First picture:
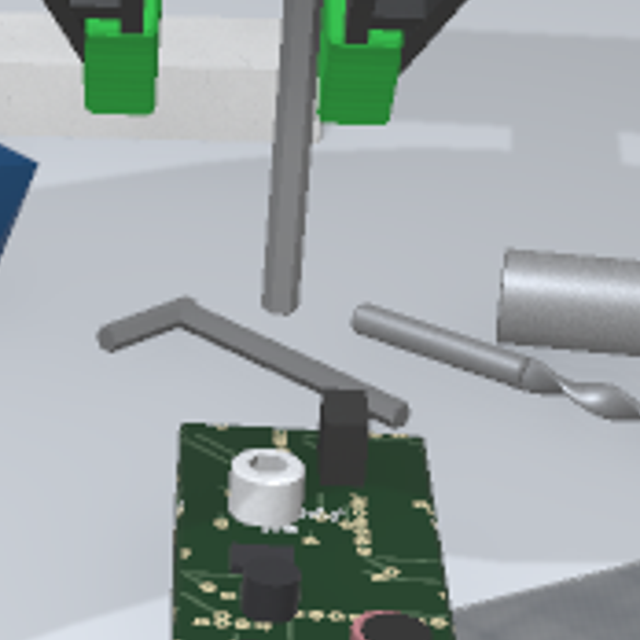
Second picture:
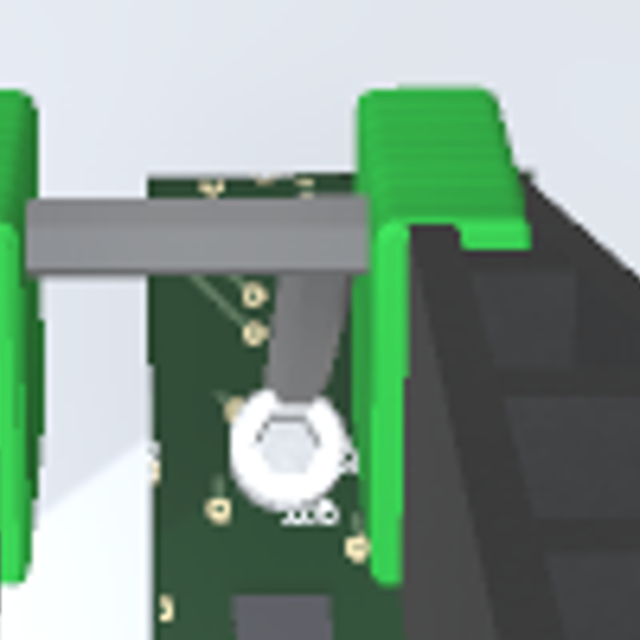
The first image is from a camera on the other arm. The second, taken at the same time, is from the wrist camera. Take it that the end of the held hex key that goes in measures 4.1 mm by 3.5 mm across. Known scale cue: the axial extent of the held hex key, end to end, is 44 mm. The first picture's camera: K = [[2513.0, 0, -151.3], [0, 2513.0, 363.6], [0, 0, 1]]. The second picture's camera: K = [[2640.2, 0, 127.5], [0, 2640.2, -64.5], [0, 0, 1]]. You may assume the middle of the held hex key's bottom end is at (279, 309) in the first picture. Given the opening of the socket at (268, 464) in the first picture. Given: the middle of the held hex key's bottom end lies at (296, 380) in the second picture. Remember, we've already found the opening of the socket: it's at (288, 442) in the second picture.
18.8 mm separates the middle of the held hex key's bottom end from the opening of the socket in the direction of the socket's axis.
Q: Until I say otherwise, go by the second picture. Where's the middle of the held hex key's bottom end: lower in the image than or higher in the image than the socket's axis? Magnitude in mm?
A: 1 mm higher
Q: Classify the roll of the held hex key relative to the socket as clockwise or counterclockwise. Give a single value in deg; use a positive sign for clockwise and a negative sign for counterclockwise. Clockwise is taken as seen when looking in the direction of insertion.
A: 0.6
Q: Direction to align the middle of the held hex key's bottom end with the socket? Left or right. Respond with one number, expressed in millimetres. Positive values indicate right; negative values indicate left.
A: 0
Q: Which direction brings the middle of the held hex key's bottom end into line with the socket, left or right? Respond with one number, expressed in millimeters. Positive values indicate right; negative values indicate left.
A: 0
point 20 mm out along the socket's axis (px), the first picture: (280, 304)
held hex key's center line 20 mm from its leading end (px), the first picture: (292, 140)
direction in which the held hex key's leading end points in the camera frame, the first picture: [0.01, 0.90, 0.44]
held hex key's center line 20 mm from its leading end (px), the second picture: (308, 321)
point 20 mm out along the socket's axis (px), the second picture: (297, 396)
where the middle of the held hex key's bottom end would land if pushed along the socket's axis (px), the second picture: (287, 425)
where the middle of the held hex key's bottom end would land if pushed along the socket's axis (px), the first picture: (268, 459)
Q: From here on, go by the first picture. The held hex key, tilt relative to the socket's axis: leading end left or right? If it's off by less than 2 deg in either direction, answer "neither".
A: neither
